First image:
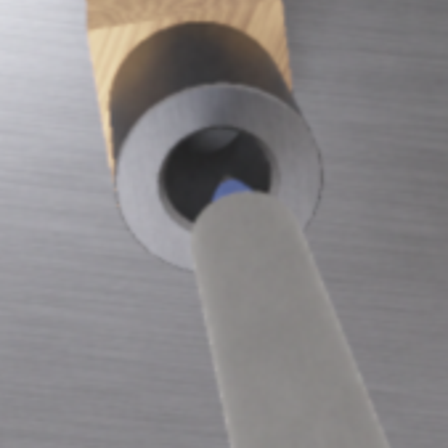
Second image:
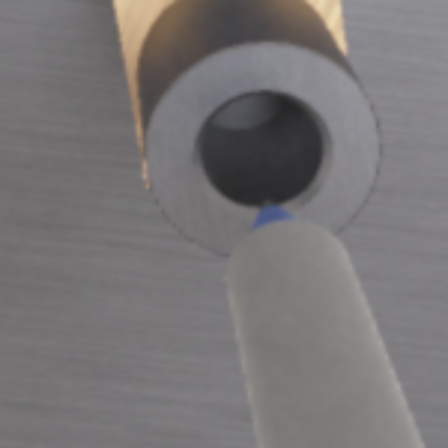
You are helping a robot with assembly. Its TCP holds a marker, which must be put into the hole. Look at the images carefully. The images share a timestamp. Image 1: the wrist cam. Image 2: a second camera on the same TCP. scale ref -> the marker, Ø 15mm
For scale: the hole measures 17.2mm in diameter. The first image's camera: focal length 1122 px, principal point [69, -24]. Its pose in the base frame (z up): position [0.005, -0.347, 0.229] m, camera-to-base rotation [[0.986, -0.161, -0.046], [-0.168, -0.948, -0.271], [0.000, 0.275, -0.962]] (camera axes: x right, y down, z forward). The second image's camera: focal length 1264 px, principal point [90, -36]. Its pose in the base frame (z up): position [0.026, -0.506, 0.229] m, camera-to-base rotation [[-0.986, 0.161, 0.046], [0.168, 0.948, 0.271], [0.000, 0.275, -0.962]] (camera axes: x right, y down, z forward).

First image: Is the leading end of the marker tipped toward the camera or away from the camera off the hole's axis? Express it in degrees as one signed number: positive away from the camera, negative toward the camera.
0
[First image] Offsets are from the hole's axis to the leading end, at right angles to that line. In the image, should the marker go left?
Yes
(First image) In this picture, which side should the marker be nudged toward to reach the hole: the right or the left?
It should be nudged toward the left.
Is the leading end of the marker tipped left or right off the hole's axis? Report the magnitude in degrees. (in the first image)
0°
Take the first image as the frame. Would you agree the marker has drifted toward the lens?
Yes
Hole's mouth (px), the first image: [218, 182]
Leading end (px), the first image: [227, 180]
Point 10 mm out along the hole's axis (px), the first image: [227, 212]
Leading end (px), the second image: [267, 205]
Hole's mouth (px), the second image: [263, 155]
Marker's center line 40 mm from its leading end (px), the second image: [319, 383]
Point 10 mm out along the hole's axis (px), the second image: [273, 187]
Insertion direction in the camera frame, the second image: [0.00, -0.27, 0.96]
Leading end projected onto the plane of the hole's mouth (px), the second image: [260, 181]
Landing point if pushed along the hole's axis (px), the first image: [221, 159]
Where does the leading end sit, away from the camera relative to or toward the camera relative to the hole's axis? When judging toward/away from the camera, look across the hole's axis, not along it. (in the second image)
Away
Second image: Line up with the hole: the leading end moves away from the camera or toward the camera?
Toward
